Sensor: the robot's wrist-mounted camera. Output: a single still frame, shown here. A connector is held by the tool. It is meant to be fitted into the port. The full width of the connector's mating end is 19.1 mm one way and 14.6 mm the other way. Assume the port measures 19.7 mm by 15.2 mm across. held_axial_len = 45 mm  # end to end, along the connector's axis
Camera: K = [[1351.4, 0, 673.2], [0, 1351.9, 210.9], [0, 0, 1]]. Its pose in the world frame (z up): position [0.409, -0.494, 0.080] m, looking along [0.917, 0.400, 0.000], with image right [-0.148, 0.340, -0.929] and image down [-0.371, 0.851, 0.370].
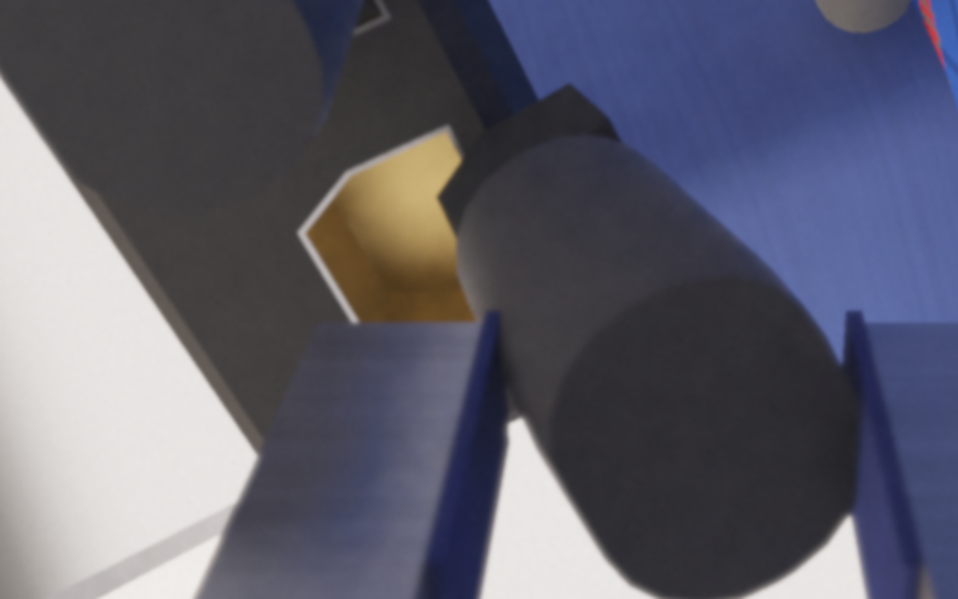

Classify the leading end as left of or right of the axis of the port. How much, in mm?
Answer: Right, 11.2 mm

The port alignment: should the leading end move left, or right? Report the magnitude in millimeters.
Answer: Left, 11.2 mm

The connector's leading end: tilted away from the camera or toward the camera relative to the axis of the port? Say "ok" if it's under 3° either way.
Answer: Away

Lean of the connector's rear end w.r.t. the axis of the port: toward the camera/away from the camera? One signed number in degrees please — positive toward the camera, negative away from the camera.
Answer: 5

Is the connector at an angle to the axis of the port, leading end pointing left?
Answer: Yes

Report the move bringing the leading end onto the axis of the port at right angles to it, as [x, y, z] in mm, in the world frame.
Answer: [0.1, 0.5, 12.2]

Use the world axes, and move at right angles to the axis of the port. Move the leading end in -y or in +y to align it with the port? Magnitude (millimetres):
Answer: +y, 0.5 mm

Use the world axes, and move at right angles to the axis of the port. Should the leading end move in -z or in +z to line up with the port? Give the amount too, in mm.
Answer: +z, 12.2 mm

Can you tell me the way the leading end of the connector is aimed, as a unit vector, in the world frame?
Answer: [0.99, 0.02, 0.17]

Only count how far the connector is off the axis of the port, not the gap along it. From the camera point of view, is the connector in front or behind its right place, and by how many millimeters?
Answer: In front, 5.1 mm

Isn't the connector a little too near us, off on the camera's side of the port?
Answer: Yes

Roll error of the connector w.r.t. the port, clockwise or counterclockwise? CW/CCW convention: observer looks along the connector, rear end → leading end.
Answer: Counterclockwise

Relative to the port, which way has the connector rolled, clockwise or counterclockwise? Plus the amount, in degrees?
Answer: Counterclockwise, 2°

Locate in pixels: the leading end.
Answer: [546, 216]

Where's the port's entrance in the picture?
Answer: [419, 261]

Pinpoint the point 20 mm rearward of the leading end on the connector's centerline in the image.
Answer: [604, 295]

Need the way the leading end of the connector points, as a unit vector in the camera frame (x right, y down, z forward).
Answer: [-0.30, -0.29, 0.91]

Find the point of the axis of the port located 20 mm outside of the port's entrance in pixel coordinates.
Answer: [410, 369]

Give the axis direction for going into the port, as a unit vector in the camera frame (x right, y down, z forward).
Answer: [-0.14, -0.38, 0.92]

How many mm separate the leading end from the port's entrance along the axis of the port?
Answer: 2.6 mm

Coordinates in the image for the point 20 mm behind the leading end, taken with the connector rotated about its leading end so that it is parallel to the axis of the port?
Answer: [560, 320]

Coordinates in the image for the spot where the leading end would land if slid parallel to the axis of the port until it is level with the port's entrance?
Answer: [545, 205]
